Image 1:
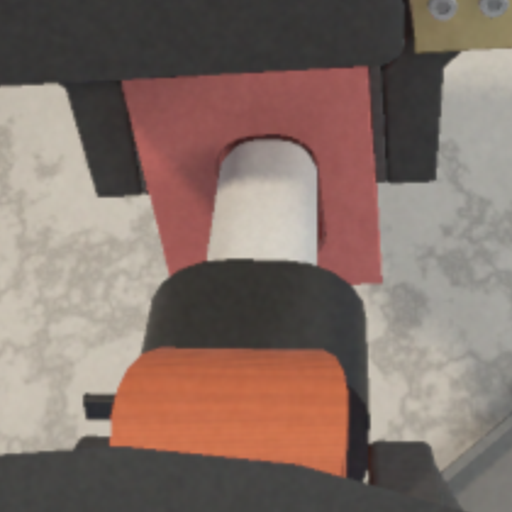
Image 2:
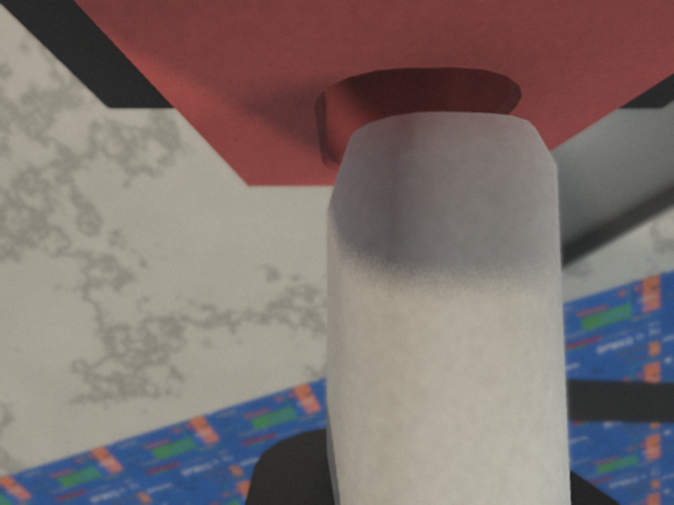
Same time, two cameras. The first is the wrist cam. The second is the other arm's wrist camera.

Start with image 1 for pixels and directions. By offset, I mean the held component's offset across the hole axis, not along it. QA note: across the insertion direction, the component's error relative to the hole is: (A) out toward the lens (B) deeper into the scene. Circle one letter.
A
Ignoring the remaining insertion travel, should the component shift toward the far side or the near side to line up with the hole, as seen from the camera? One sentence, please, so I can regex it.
It should shift toward the far side.
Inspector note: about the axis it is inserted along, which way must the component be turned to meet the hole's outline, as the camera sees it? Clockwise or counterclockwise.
counterclockwise
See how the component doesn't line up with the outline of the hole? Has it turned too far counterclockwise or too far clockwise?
clockwise
